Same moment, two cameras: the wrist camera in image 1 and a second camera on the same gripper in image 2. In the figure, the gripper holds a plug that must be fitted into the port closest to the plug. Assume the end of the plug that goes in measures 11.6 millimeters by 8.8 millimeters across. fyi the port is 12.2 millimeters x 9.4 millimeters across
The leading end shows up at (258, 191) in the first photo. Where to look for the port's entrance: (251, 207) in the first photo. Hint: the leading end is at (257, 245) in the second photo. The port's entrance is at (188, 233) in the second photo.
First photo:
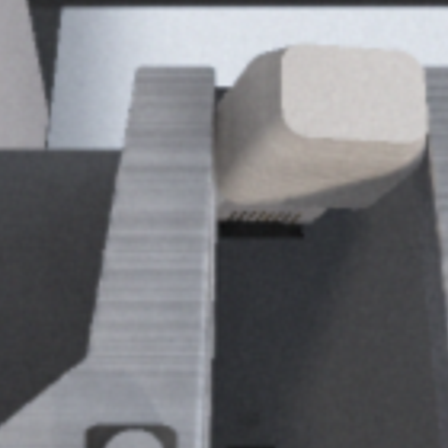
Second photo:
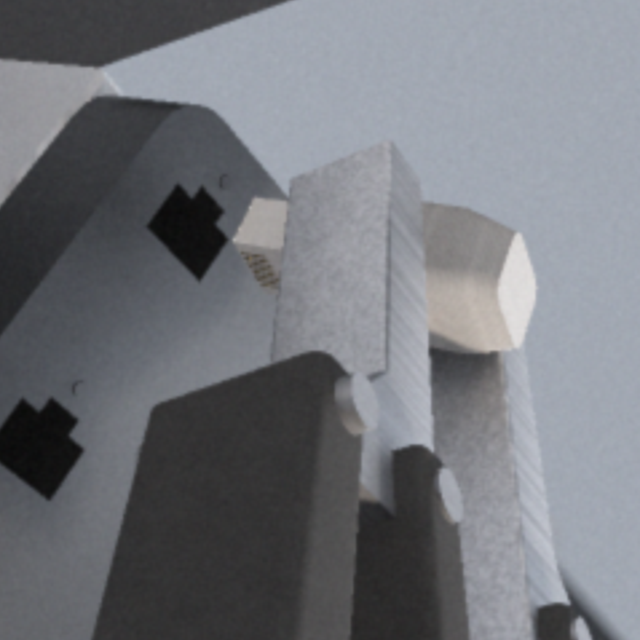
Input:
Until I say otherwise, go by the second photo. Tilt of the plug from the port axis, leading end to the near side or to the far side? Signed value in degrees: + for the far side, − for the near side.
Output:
-18
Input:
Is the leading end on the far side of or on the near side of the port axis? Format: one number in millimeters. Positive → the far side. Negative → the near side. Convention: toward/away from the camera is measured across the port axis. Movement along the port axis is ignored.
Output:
1.2
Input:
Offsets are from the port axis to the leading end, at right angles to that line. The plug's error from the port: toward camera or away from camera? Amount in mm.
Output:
Away from camera, 1.2 mm.
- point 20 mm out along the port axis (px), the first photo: (250, 193)
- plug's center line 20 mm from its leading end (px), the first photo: (310, 138)
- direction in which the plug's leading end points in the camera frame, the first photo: [-0.26, 0.42, 0.87]
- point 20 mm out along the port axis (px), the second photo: (294, 256)
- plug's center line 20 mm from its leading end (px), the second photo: (404, 271)
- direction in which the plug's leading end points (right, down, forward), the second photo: [-0.90, -0.10, 0.42]
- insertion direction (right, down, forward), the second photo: [-0.73, -0.07, 0.68]
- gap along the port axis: 12.0 mm
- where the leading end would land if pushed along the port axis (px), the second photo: (196, 232)
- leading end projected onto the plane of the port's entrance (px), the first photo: (258, 200)
